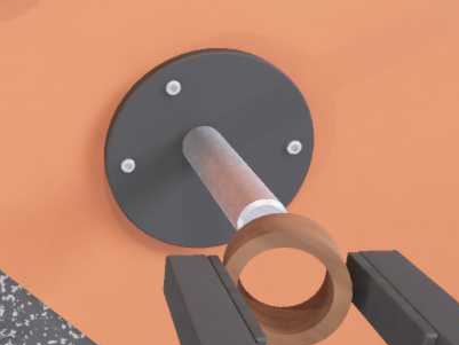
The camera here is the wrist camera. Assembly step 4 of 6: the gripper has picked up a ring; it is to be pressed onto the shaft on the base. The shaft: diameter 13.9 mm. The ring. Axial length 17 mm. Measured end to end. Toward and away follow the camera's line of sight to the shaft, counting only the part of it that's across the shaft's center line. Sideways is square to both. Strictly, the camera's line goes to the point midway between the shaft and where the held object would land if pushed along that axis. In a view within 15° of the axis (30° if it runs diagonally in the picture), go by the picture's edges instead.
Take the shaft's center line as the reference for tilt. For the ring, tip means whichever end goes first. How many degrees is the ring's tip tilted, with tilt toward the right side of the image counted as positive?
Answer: 8°
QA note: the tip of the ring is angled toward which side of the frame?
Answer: Right
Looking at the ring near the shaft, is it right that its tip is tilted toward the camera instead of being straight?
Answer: No
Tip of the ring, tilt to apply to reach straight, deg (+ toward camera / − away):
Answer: 19°
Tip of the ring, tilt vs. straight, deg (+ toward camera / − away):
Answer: -19°
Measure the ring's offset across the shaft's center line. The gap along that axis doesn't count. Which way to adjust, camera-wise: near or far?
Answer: Far.
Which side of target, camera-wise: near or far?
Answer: Near.
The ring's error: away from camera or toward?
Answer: Toward the camera.
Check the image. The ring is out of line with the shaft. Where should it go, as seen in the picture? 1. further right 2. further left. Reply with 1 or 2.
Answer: 1
